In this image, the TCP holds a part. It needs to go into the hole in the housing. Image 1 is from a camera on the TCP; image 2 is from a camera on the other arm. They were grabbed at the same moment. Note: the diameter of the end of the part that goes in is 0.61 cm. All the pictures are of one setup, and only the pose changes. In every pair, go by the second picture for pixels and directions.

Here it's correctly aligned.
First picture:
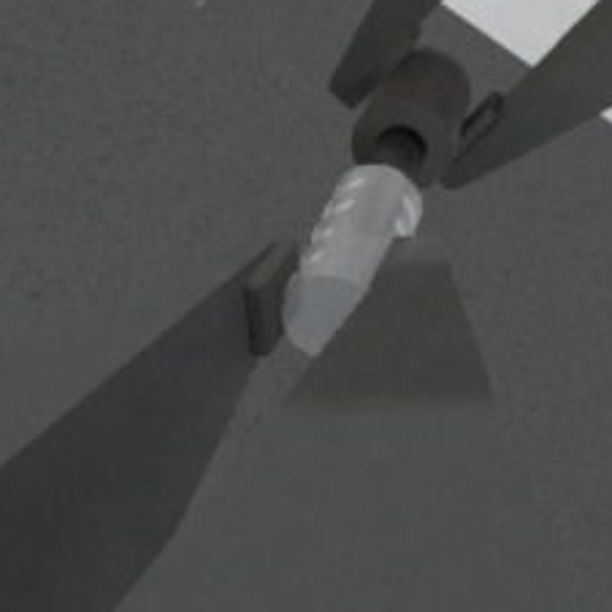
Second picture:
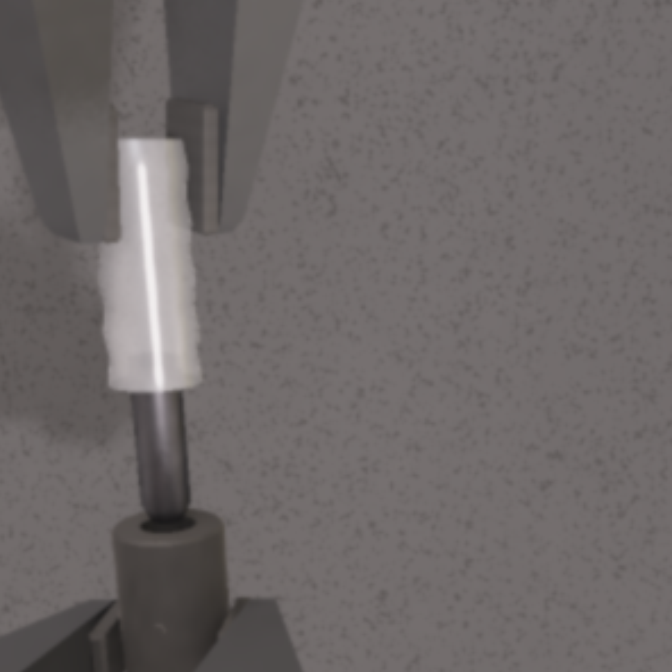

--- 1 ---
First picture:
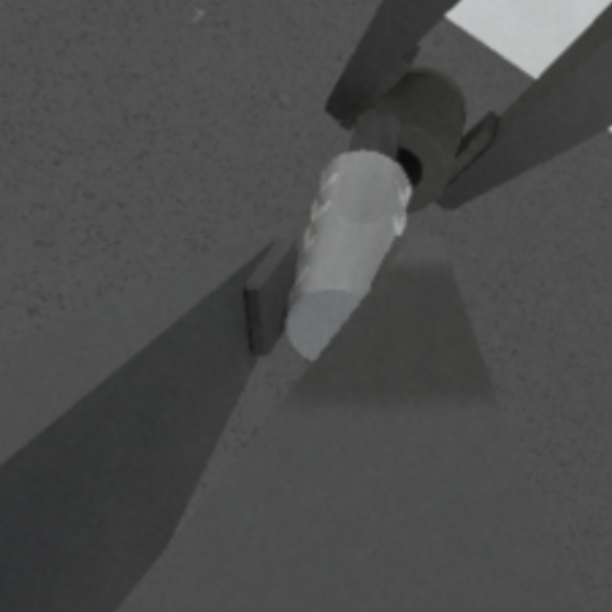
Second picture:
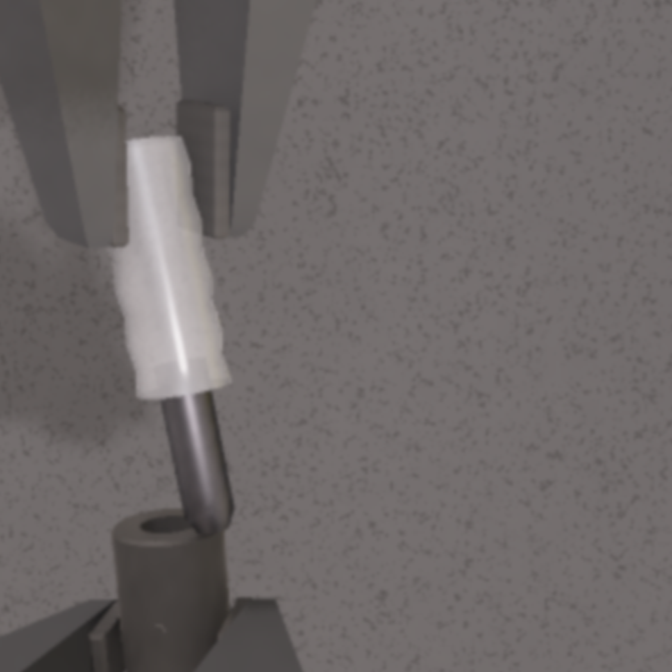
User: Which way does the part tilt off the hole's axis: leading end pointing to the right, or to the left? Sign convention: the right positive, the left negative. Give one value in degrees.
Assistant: +7

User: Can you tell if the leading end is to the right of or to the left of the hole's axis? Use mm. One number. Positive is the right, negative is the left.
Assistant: +5.3

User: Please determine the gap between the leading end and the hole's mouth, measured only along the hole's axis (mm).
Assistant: 0.8 mm

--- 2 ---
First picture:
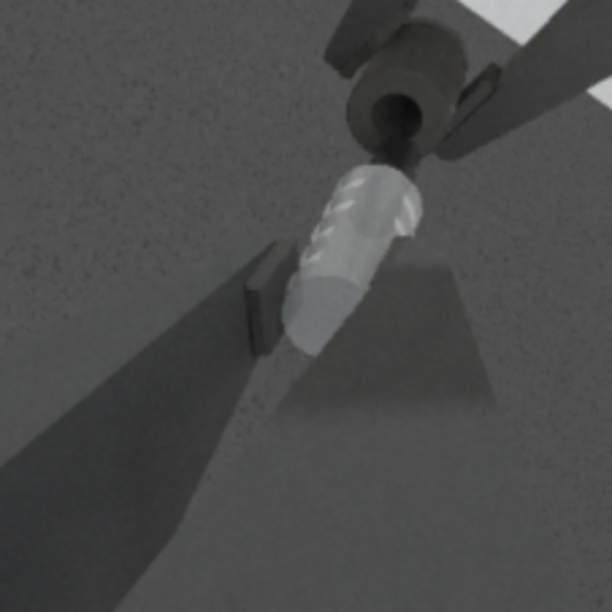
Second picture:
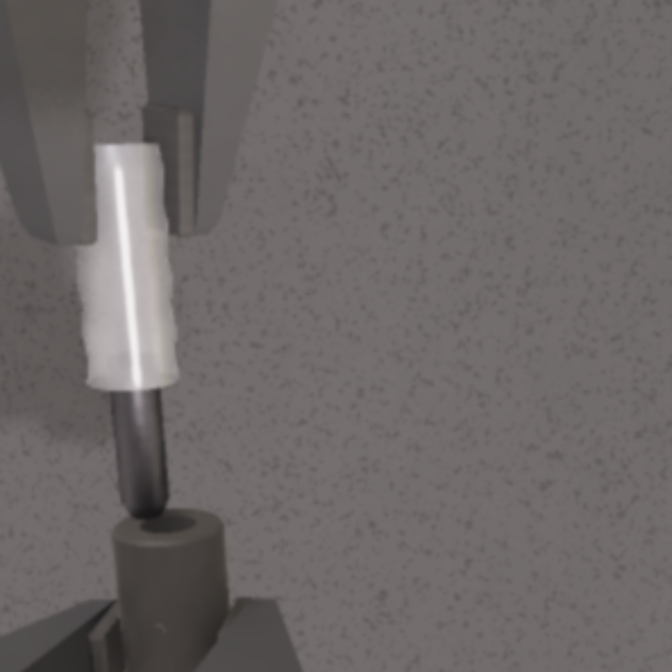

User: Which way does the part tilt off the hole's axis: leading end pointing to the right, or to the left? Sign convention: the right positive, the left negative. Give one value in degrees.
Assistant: 0

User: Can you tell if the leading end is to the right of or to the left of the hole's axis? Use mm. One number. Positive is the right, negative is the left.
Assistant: -2.5

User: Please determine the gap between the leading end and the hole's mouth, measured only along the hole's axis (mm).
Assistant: 0.2 mm

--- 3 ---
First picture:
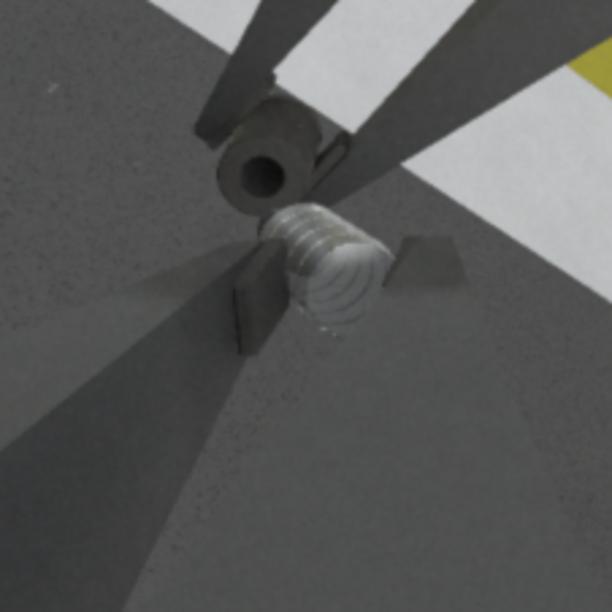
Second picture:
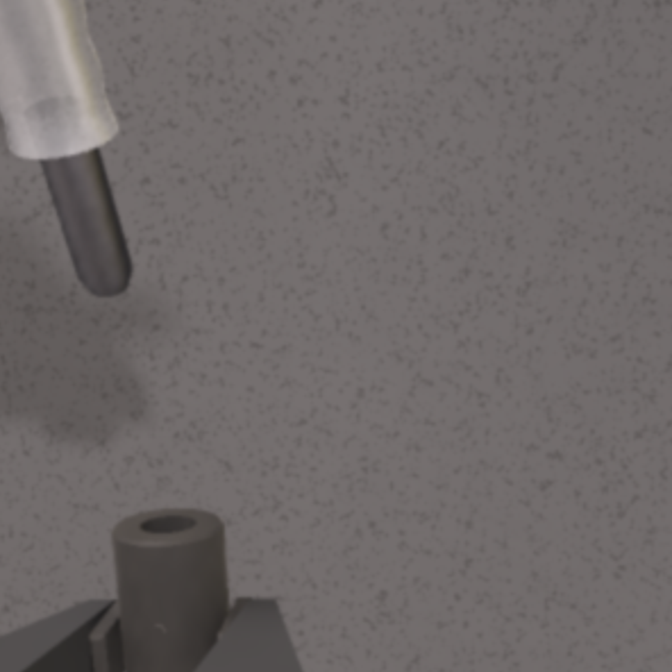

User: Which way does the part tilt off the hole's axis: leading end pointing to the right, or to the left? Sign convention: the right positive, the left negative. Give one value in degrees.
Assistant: +10

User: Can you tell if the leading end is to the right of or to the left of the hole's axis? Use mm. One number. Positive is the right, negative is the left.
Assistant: -4.1

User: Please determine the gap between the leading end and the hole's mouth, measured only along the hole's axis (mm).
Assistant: 29.7 mm

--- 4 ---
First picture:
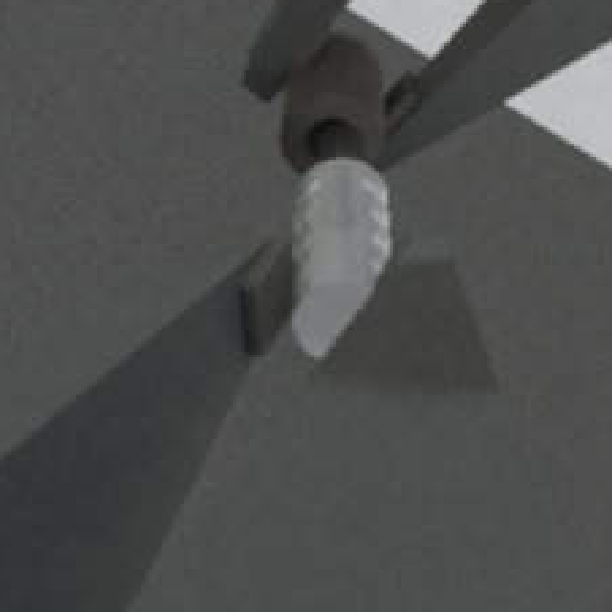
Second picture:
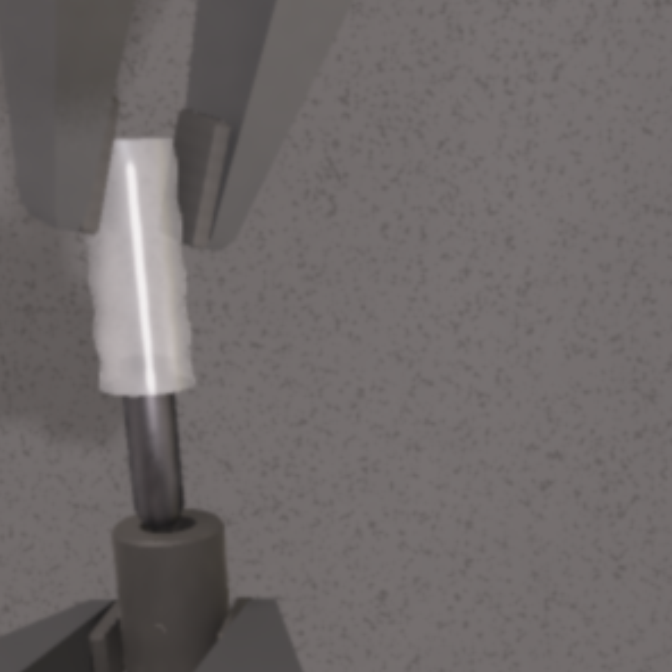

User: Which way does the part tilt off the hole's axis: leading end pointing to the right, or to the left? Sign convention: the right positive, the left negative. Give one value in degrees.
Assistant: 0

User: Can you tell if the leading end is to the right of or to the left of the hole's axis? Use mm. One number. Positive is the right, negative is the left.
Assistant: -0.8

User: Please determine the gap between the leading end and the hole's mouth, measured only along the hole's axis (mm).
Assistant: 0.7 mm
